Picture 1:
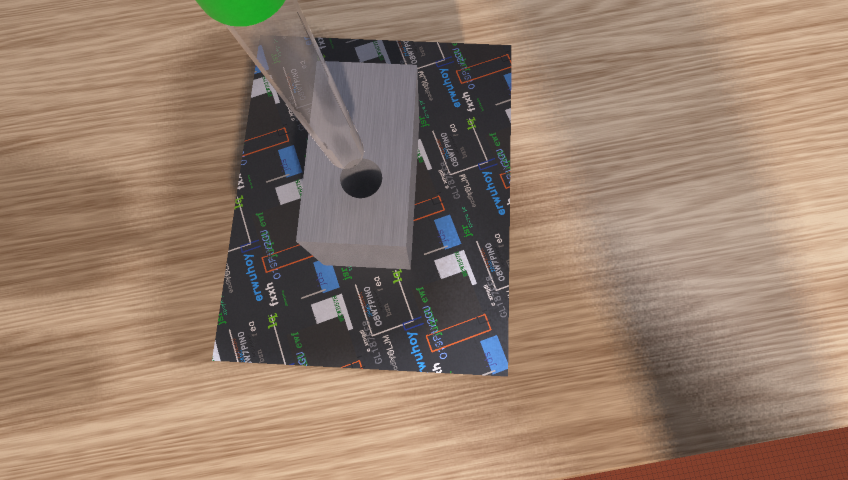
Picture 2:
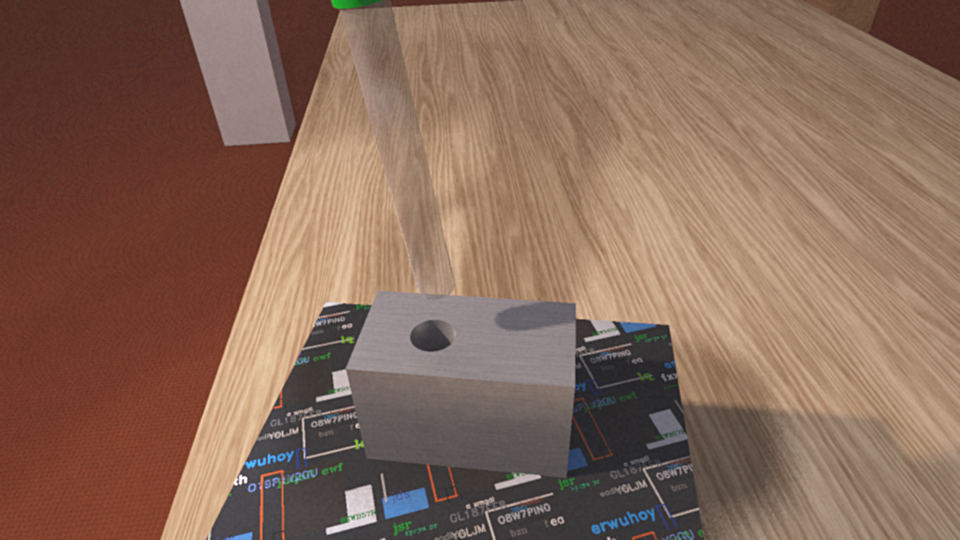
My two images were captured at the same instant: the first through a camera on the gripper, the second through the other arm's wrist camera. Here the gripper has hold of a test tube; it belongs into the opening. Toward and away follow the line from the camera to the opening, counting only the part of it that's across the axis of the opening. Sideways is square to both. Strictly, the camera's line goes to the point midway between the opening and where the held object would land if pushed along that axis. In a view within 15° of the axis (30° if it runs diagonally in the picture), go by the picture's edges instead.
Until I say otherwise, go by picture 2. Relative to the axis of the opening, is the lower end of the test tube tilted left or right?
Right

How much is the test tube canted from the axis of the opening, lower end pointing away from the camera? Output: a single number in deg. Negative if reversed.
-2

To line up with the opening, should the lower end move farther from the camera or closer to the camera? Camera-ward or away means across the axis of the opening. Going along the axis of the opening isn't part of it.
Closer

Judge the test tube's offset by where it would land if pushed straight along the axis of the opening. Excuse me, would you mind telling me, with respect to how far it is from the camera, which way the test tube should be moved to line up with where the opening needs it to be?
Nearer the camera
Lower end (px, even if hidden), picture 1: (346, 151)
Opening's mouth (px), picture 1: (361, 178)
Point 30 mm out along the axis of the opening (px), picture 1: (348, 143)
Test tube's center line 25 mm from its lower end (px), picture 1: (330, 126)
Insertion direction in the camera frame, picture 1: [0.01, 0.23, 0.97]
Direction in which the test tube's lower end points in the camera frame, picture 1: [0.01, 0.11, 0.99]
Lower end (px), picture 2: (437, 288)
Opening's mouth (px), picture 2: (432, 335)
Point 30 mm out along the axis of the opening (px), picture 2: (425, 264)
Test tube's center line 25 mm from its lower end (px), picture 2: (420, 224)
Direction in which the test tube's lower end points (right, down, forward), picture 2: [0.15, 0.80, 0.58]
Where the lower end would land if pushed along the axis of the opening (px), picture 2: (441, 330)
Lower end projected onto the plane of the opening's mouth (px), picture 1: (354, 171)

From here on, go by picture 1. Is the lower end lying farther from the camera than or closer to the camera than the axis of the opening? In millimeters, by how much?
3.2 mm farther

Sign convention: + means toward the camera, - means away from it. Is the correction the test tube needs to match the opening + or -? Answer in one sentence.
The correction is +.

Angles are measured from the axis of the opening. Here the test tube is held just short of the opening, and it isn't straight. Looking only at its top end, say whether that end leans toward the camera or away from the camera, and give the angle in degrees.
Toward the camera, 7°

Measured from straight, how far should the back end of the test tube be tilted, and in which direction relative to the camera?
7°, away from the camera
